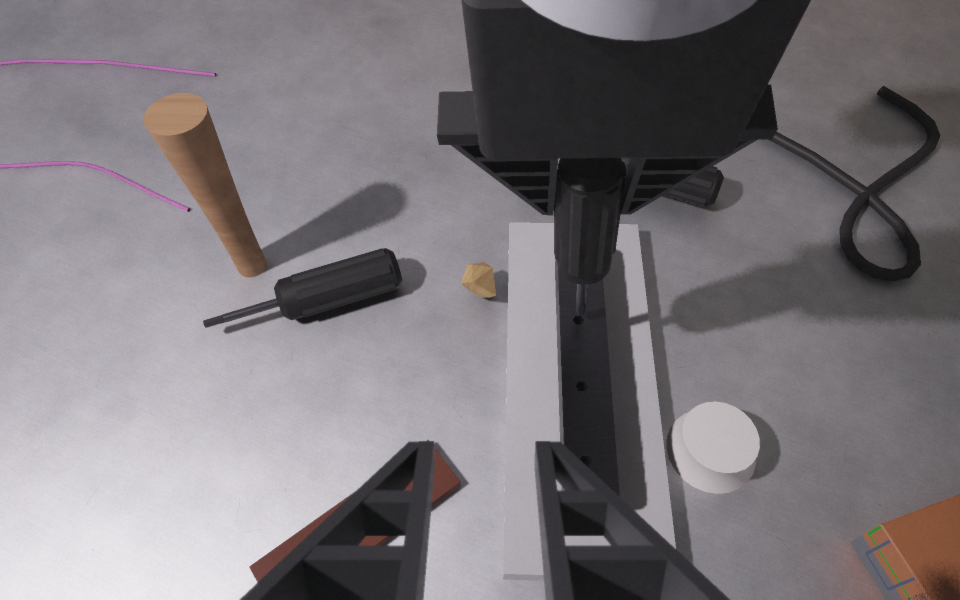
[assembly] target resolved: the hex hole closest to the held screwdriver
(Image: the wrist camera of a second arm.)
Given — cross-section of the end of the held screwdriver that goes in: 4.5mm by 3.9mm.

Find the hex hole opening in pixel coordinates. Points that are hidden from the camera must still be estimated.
(578, 320)
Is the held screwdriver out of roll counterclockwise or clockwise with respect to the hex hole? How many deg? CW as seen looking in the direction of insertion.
Hard to tell from this view: probably between 20° clockwise and 9° counterclockwise. I'd look again from closer, or from another side.
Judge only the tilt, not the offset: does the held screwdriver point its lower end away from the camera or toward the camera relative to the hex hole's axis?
away
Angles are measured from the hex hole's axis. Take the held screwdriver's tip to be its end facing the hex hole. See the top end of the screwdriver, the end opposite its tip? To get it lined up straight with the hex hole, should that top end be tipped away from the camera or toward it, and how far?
Away from the camera, 3 degrees.
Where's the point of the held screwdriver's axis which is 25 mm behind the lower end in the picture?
(582, 282)
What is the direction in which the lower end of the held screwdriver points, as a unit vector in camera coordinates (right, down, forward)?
[0.09, 0.51, 0.85]
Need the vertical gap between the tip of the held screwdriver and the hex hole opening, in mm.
7
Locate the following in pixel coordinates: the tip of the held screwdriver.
(580, 311)
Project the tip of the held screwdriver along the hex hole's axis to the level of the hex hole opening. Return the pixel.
(579, 319)
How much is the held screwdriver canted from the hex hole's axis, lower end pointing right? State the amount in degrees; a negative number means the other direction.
3
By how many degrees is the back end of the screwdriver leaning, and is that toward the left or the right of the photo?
3°, toward the left.
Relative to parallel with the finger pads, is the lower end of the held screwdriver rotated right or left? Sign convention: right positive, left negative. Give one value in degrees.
2
